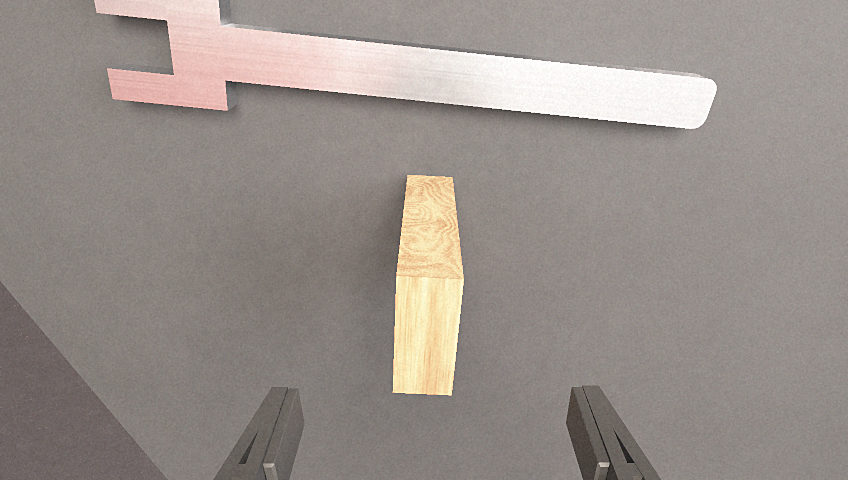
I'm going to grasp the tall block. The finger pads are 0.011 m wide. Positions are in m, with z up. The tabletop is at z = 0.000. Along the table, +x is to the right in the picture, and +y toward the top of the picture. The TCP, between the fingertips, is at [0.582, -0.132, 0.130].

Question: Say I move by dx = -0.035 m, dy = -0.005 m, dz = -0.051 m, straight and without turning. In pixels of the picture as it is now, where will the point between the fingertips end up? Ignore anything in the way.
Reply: [324, 294]

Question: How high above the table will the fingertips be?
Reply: 0.079 m

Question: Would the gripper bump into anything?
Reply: Yes
